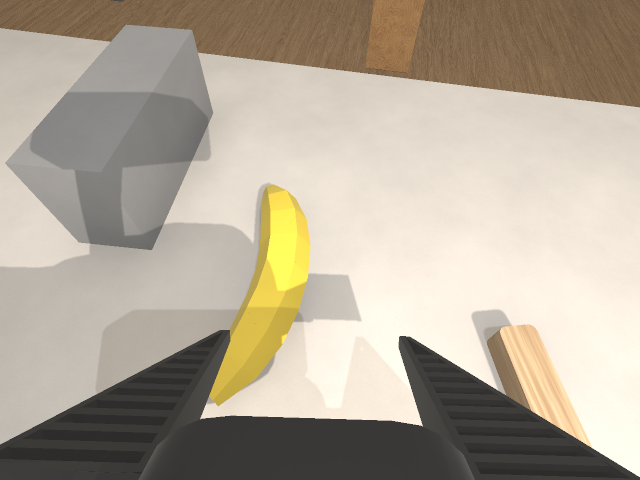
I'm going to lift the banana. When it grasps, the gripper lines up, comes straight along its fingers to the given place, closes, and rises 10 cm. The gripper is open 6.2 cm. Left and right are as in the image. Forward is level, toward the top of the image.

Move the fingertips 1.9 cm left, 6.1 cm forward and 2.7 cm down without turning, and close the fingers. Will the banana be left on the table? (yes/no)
yes
